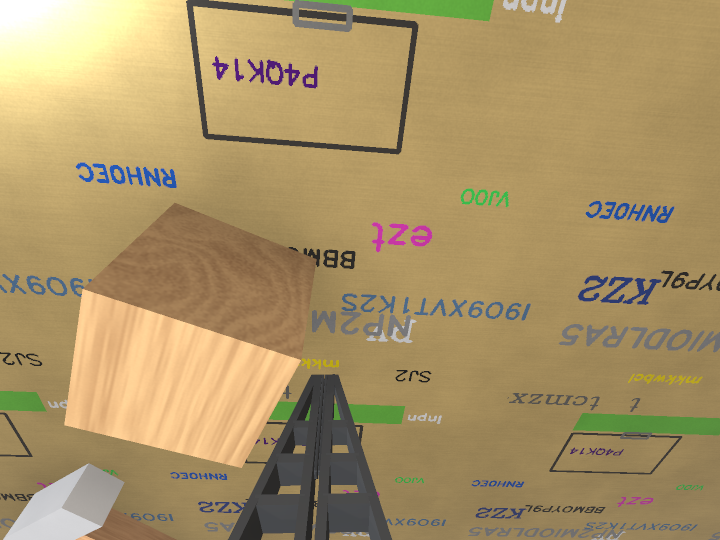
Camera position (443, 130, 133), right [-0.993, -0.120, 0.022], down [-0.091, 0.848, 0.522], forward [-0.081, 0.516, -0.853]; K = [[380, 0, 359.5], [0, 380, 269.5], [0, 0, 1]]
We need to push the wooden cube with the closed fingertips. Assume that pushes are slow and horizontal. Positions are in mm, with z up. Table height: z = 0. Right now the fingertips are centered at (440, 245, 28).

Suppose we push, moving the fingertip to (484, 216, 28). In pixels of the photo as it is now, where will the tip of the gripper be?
(203, 311)

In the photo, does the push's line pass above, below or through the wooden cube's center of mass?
Above it

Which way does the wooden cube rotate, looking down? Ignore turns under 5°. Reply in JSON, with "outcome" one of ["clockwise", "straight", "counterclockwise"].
{"outcome": "counterclockwise"}

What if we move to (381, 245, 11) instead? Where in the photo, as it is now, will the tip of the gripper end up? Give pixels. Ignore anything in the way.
(460, 359)

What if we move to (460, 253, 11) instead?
(281, 360)

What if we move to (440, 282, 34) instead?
(317, 451)

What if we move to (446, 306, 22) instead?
(304, 456)

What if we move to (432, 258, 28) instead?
(342, 401)

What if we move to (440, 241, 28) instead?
(325, 371)
